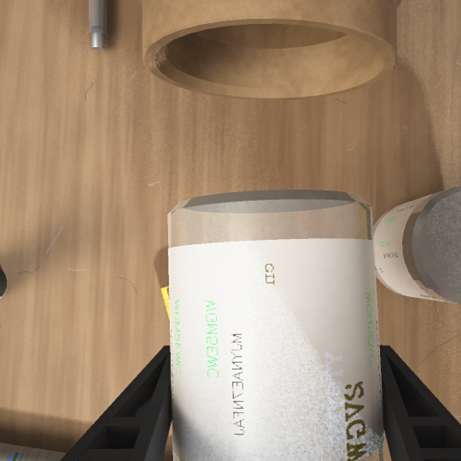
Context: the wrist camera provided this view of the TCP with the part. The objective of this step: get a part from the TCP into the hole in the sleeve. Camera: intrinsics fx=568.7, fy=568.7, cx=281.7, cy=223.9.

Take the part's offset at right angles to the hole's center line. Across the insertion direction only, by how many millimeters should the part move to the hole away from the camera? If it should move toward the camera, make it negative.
+5.2 mm

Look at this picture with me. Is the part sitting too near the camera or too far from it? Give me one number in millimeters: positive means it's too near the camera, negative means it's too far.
+5.2 mm

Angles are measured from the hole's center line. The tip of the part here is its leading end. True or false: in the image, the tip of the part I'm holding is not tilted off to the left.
False

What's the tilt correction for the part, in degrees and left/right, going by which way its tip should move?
2.3° right

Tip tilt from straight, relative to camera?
2.4° away from the camera.
